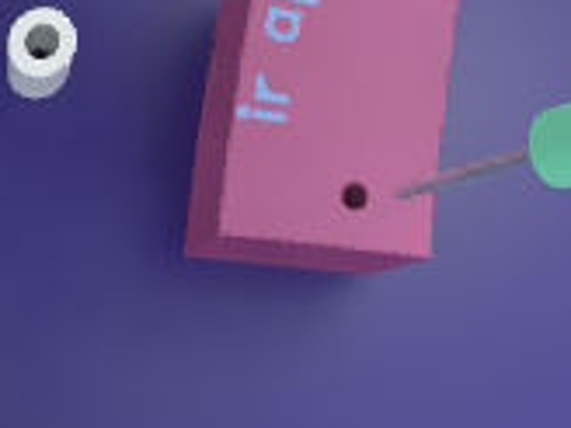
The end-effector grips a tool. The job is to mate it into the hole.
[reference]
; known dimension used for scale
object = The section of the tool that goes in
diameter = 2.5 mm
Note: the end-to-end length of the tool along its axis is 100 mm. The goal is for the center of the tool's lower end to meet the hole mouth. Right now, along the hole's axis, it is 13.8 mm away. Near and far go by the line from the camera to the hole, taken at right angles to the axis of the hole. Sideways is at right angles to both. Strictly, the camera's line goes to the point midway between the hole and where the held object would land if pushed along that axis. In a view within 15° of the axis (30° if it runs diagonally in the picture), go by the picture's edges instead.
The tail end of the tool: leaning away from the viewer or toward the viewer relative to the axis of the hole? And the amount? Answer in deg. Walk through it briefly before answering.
If it were straight, the tool would be seen about 23° from end-on
It's seen about 35° from end-on
Its tail end leans 35 - 23 = 12° away from the viewer, so its tip points toward the viewer
Answer: 12° away

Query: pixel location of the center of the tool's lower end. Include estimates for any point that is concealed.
(393, 195)

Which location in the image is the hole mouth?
(355, 196)

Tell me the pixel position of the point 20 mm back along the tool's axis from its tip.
(469, 173)

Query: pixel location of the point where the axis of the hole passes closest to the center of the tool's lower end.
(383, 182)

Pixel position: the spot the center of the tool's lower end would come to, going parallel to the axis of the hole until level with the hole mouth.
(364, 208)
